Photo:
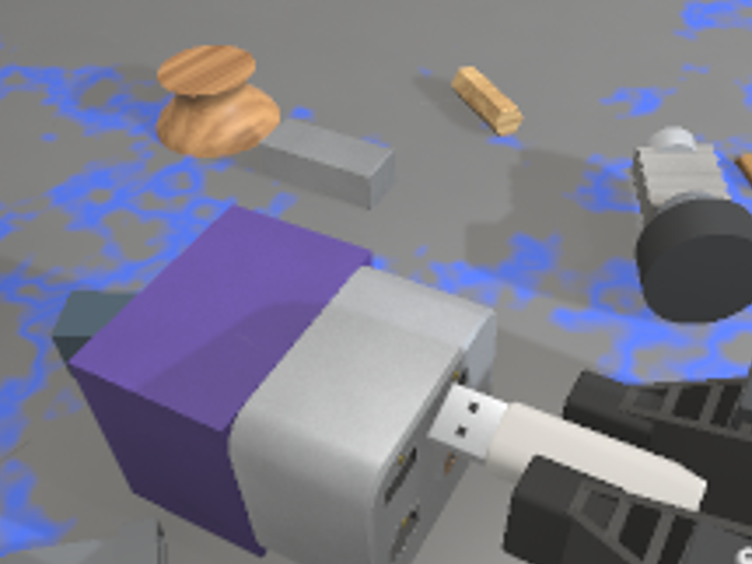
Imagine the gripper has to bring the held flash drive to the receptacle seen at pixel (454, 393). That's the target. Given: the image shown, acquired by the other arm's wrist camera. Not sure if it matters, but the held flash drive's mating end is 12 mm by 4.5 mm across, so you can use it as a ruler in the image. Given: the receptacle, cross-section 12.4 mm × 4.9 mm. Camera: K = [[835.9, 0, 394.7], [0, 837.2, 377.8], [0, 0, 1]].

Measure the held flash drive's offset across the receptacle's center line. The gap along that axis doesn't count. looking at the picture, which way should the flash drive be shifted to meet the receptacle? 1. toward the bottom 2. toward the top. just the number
2
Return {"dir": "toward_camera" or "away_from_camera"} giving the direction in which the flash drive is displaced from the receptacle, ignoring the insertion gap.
{"dir": "toward_camera"}
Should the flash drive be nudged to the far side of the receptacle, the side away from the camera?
Yes
